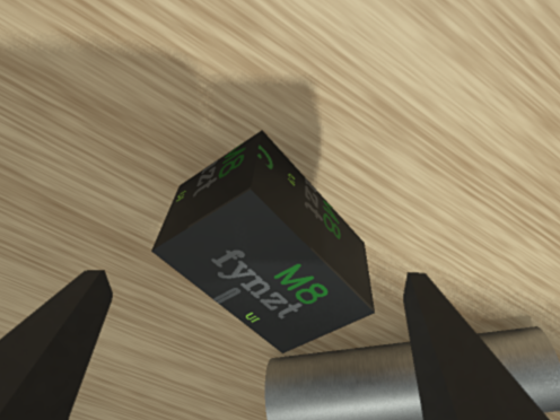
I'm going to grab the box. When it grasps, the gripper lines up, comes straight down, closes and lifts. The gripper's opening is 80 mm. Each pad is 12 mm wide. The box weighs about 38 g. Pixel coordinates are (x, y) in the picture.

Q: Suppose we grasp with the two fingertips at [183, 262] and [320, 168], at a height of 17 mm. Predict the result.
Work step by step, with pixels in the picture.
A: Way in: clear.
The fingers overlap it by 23 mm from their tips.
Width at the pads: 48 mm
Once gripped, the pads press on it head-on.
Weight: about 38 g
Center of mass: [272, 246], 17 mm horizontally from the middle of where it's gripped
The pads can hold that.
Answer: It's held firmly, and lifts cleanly.
